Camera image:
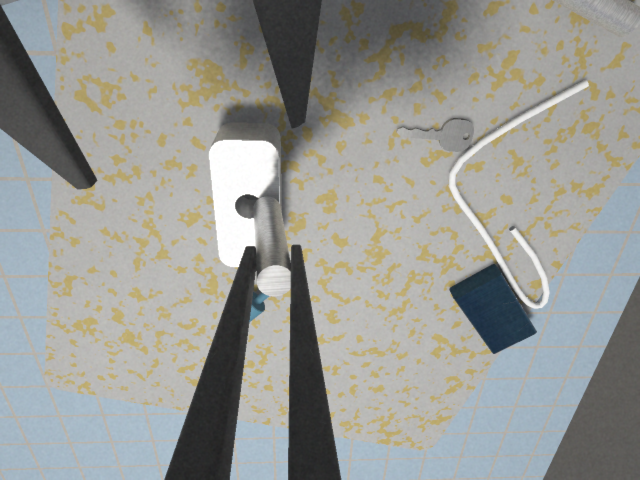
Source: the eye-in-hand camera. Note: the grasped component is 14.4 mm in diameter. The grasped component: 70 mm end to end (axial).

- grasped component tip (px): x=267, y=209
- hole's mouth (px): x=248, y=206
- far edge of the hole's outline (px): x=246, y=218
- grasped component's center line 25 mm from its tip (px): x=269, y=230
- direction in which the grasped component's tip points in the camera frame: [-0.15, -0.46, 0.87]
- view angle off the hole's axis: 27°
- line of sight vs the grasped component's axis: 24°
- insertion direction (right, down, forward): [-0.05, -0.51, 0.86]
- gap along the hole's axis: 3 mm
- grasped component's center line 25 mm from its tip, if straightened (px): x=264, y=232
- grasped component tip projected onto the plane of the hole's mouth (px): x=267, y=206
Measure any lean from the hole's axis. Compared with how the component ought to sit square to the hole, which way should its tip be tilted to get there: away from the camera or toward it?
Toward it
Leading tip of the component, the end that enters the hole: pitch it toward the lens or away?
Toward the lens
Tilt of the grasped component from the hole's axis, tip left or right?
left
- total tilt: 6°
